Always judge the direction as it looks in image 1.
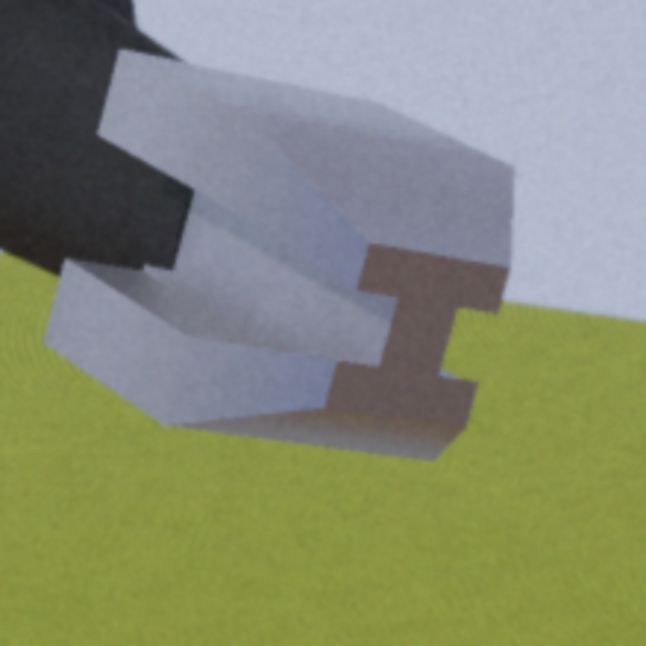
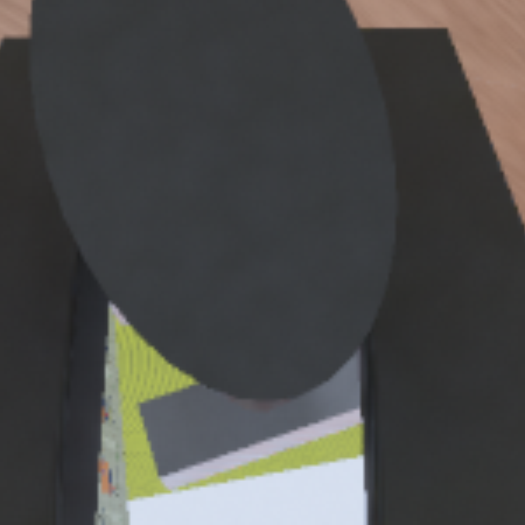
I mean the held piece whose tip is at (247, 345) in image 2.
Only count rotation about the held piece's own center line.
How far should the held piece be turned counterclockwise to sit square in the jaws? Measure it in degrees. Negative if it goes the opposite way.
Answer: 17
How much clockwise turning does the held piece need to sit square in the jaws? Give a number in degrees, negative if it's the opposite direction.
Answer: -17
